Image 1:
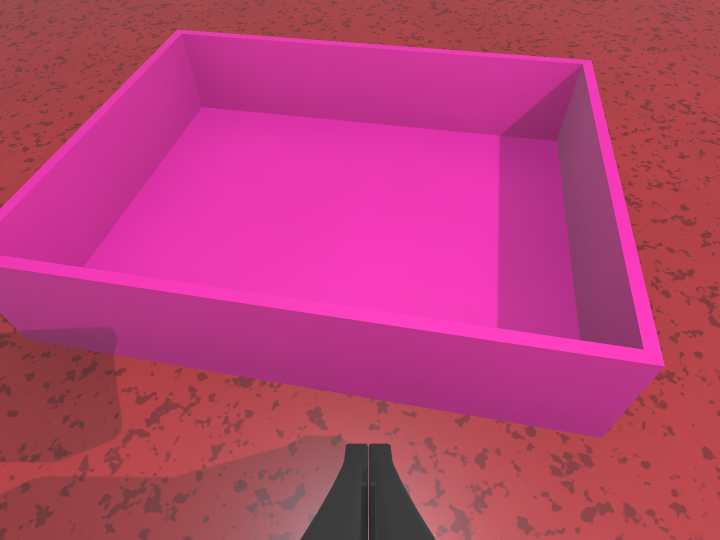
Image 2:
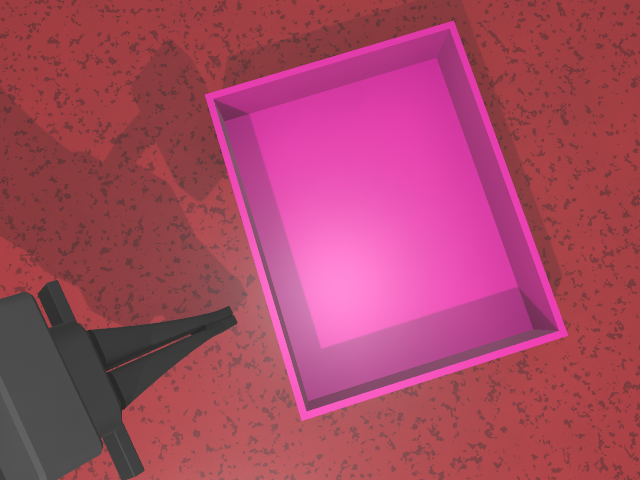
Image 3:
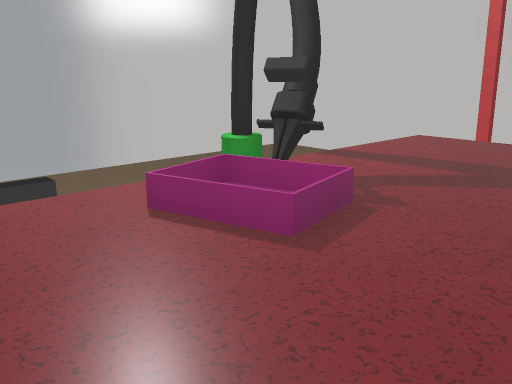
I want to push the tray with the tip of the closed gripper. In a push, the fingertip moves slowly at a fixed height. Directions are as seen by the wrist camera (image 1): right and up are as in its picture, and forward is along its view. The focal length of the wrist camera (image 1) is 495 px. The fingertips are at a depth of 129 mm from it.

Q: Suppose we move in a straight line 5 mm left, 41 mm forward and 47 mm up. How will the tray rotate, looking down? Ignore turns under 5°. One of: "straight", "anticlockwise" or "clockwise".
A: straight
